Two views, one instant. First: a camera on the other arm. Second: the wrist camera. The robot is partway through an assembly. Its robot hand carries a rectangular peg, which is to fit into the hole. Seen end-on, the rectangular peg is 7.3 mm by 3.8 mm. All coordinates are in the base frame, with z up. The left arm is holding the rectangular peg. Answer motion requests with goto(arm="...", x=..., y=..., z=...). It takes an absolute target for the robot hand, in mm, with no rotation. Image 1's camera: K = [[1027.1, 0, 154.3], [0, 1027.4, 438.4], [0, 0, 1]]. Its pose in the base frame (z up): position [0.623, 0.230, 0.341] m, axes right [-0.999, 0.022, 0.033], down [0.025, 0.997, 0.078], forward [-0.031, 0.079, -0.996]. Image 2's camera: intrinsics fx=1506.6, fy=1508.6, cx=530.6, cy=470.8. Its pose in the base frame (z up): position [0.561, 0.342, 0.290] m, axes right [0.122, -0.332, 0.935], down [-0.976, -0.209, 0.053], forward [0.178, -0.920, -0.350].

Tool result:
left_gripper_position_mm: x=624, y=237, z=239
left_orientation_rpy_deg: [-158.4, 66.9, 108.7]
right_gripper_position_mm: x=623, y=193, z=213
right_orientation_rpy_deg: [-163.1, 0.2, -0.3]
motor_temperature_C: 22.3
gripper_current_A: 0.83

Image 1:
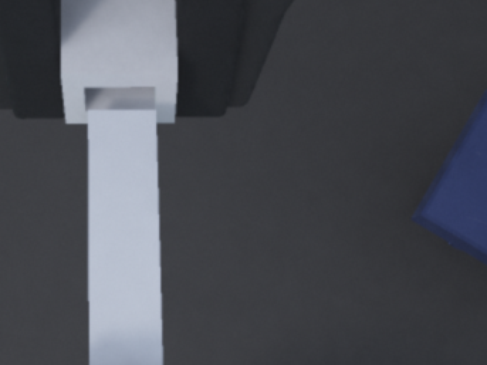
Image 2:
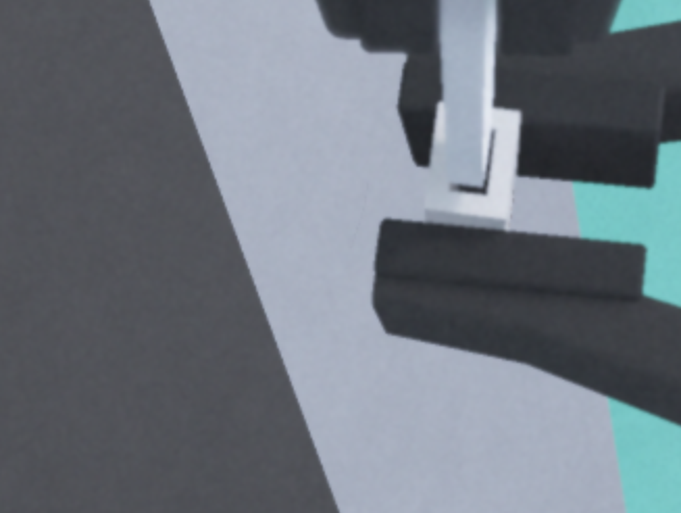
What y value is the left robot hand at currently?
237 mm
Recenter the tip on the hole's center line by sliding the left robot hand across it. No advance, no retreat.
goto(arm="left", x=624, y=237, z=239)
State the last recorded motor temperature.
22.3 C
